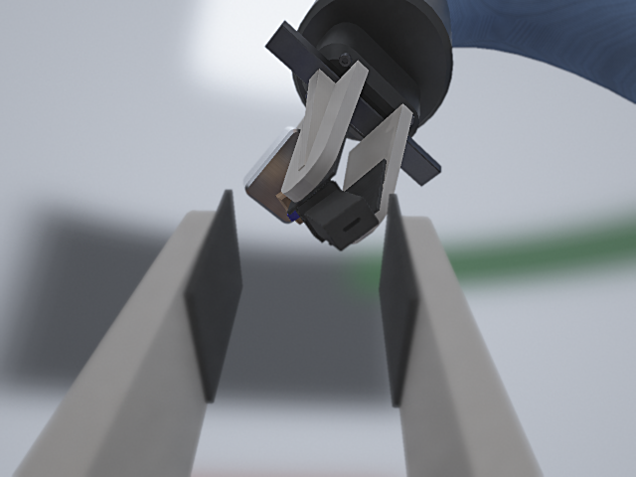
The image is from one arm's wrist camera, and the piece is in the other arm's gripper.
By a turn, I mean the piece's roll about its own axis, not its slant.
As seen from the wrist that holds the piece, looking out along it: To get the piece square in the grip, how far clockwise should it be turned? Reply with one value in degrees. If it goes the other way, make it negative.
17
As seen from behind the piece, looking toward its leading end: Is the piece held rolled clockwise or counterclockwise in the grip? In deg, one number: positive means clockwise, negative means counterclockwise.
-17
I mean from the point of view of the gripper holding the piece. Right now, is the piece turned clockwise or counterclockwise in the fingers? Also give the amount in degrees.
counterclockwise, 17°
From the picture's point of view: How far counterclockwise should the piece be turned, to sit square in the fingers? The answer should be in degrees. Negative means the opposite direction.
17
